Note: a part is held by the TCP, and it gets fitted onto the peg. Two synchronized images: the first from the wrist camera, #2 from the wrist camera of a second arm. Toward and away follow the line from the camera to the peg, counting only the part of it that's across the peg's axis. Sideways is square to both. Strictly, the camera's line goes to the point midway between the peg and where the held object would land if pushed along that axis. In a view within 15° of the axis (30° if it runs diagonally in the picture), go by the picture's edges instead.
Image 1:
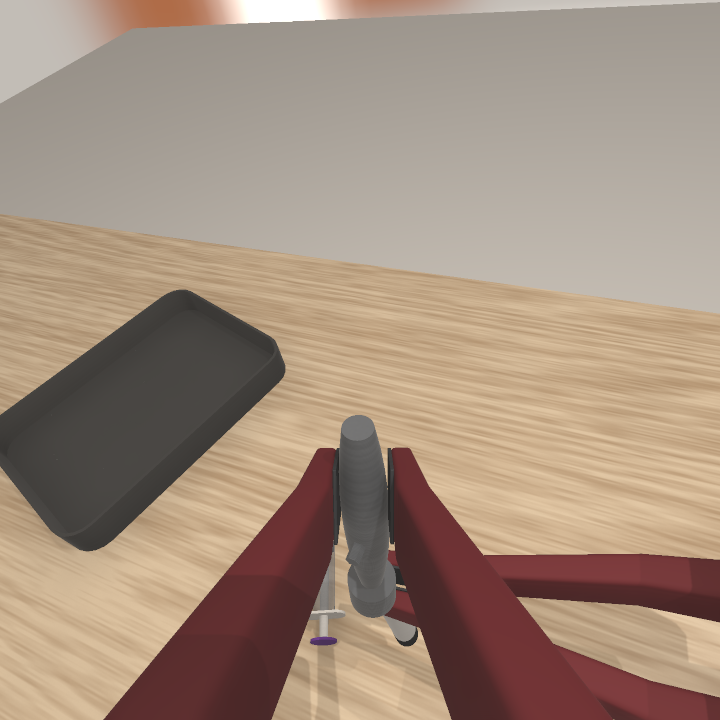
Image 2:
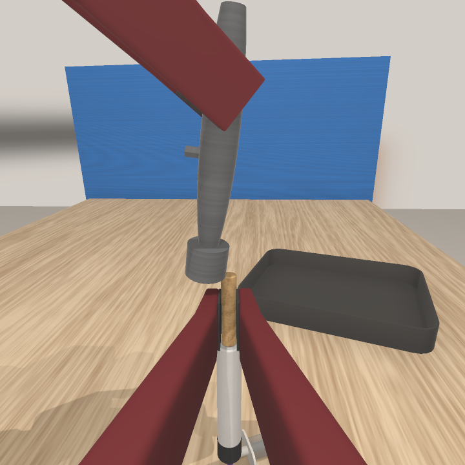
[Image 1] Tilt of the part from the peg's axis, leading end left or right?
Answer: Left

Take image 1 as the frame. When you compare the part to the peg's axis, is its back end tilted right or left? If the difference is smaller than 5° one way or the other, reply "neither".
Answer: Right

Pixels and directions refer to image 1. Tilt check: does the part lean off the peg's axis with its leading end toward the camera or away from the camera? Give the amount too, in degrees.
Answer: 0°

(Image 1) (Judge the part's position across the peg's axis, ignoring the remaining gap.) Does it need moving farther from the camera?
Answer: Yes.

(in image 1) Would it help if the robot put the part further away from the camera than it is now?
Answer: Yes
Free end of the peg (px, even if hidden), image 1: (372, 567)
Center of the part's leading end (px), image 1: (372, 593)
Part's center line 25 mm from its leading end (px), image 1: (369, 558)
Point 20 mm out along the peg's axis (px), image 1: (360, 543)
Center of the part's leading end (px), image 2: (205, 273)
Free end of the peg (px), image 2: (228, 274)
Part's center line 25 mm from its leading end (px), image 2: (212, 210)
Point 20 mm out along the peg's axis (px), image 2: (228, 223)
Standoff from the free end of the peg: 1.4 mm
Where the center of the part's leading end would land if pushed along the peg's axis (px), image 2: (205, 277)
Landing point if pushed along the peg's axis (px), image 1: (373, 595)

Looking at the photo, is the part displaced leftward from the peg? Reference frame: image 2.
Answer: Yes

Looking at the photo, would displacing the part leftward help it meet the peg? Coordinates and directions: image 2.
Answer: No

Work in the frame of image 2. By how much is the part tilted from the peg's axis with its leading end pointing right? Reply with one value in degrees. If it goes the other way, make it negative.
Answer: -7

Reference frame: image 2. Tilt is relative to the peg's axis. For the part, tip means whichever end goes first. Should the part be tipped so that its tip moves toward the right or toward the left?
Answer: Its tip should move toward the right.
